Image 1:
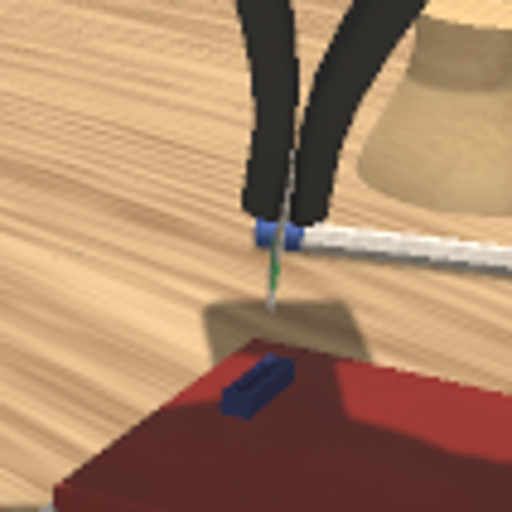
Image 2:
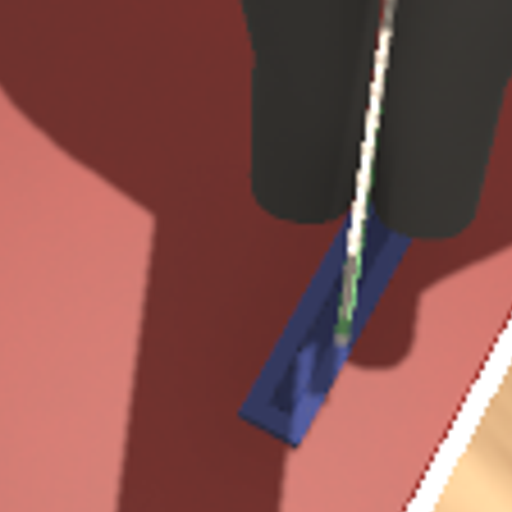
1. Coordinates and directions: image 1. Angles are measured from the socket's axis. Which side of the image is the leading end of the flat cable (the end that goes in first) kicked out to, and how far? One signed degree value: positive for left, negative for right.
3°
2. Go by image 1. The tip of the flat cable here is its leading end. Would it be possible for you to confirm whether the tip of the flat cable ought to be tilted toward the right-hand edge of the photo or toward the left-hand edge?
It ought to be tilted toward the right-hand edge.
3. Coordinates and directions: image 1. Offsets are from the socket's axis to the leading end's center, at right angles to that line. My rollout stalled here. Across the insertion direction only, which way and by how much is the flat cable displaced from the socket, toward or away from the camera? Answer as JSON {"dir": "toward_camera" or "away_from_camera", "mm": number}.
{"dir": "toward_camera", "mm": 3.6}
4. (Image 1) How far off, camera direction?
3.6 mm too close to the camera.
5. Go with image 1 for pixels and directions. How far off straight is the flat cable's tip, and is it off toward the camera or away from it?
3°, away from the camera
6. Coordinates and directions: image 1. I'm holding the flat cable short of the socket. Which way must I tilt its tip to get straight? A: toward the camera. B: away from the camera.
A
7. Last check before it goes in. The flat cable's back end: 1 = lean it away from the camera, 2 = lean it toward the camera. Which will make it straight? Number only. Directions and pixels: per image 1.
1
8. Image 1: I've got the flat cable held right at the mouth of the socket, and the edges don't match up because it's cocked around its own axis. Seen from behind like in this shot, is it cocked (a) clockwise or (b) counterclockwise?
b
